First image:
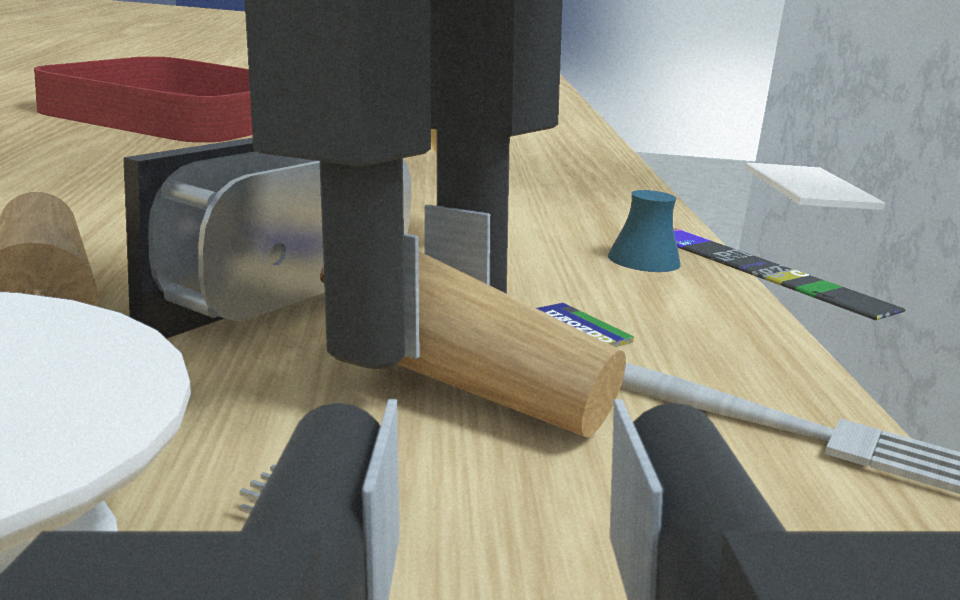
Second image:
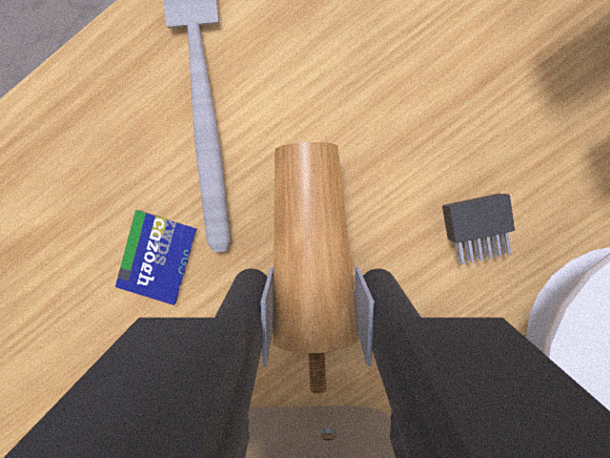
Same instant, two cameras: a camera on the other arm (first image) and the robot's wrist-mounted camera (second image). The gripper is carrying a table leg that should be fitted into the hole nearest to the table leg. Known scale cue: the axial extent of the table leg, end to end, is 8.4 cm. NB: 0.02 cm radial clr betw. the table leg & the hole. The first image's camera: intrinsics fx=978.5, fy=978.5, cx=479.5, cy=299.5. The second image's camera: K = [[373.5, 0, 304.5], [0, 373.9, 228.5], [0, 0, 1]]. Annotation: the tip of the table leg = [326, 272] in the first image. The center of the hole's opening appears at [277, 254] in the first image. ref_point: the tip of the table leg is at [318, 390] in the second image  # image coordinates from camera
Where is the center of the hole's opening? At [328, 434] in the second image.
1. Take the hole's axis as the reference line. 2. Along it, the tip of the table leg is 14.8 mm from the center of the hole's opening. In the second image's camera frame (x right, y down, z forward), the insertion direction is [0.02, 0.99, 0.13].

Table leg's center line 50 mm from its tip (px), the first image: [482, 340]
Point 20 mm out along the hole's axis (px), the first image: [334, 271]
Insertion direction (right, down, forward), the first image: [-0.84, -0.25, 0.48]
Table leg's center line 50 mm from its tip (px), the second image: [311, 247]
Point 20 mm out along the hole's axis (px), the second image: [327, 379]
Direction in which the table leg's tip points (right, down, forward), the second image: [0.05, 1.00, 0.02]
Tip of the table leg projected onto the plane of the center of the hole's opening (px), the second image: [319, 430]
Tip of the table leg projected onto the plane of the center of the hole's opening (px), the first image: [285, 259]
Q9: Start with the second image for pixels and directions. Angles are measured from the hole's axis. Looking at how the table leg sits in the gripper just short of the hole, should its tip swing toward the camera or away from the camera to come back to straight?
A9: Its tip should swing 6° away from the camera.
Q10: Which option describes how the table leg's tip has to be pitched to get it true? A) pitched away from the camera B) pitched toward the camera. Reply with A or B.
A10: A
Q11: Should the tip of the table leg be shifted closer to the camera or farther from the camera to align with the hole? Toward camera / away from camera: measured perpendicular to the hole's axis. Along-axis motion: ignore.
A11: Closer
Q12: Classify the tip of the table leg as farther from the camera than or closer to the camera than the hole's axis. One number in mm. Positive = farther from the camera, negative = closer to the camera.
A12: +2
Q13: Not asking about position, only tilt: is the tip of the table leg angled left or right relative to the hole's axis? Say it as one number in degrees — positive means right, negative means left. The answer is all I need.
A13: +2
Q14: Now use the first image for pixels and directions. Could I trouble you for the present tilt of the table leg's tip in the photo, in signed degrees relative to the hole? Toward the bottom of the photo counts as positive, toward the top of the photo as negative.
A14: -5°
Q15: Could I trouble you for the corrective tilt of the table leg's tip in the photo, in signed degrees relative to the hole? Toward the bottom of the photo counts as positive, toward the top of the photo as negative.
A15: +5°
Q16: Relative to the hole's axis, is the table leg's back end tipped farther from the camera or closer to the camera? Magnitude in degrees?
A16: Farther, 4 degrees
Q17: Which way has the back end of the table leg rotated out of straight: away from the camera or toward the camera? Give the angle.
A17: Away from the camera, 4°
